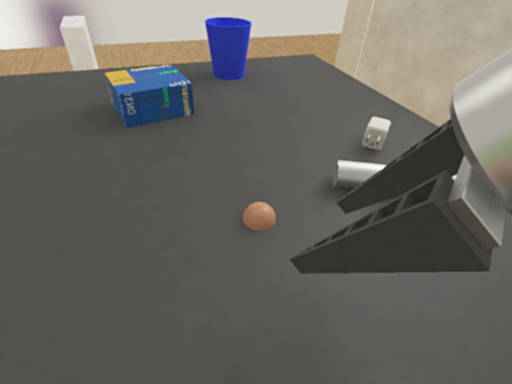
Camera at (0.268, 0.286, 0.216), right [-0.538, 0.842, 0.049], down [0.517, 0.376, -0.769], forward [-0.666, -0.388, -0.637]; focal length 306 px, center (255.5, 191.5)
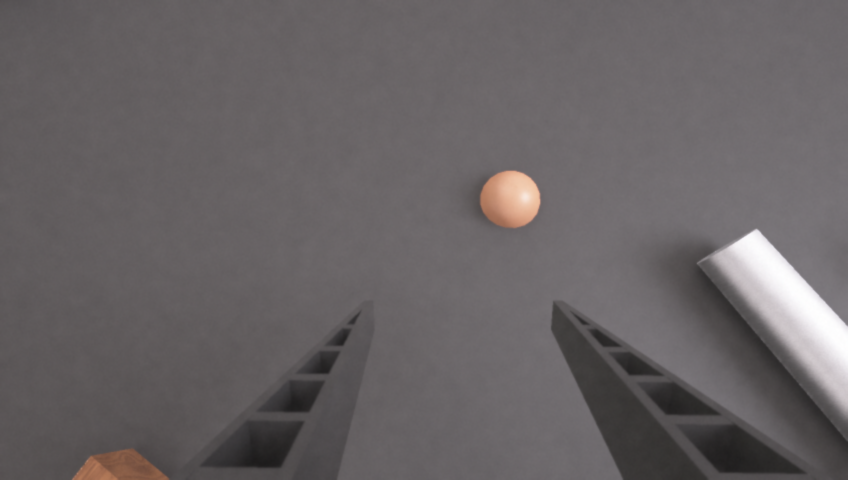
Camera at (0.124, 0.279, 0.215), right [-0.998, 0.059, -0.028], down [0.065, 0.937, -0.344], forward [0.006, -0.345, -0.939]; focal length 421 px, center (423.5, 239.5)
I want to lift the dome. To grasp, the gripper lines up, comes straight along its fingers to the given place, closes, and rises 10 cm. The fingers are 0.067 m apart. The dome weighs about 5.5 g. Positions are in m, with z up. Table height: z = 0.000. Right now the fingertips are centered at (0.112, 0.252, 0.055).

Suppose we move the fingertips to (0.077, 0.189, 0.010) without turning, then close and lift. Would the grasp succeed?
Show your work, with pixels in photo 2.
Open fingertips: (449, 207) and (576, 207)
Their height above the table: 0.010 m
Way in: clear.
The fingers overlap it by 0.003 m from their tips.
They meet a corner or a slope.
That's too steep for friction to hold.
Answer: No.
